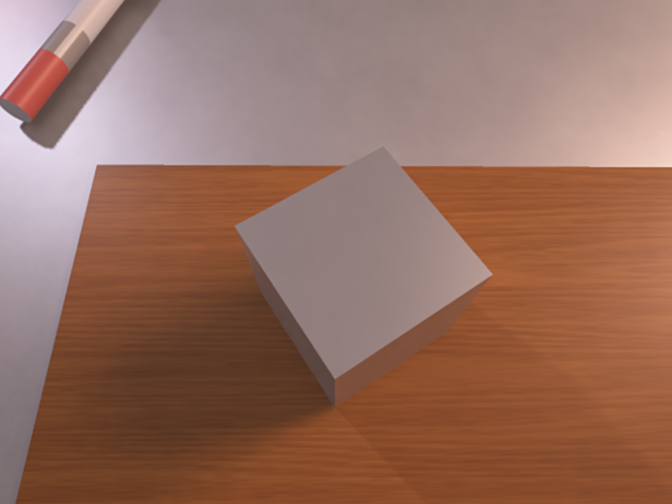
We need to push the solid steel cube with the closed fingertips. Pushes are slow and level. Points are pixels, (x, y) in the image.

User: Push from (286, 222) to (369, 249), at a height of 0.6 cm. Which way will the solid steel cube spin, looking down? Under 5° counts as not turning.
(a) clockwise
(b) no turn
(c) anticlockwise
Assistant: a

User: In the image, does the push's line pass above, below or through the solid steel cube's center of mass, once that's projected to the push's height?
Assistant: Above it

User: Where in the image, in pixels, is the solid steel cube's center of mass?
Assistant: (357, 285)
